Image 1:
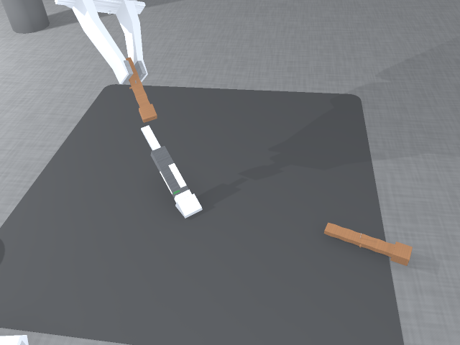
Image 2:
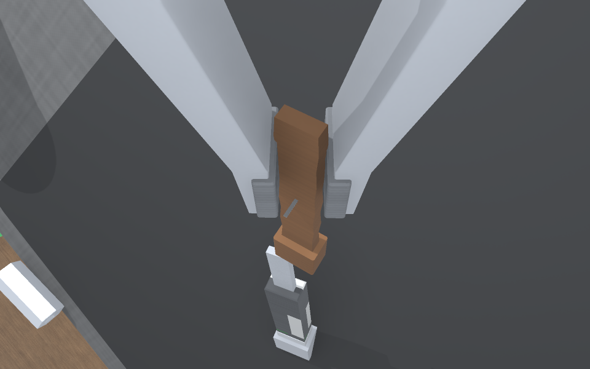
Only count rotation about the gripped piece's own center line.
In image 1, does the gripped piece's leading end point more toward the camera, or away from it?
toward
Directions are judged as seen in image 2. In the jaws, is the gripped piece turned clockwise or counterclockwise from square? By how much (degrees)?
clockwise, 30°
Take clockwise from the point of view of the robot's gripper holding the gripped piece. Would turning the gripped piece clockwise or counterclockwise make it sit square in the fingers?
counterclockwise
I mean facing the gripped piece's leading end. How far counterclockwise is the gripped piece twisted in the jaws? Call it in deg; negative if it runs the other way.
30
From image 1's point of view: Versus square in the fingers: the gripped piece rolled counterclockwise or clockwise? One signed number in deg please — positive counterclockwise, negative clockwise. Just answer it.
30
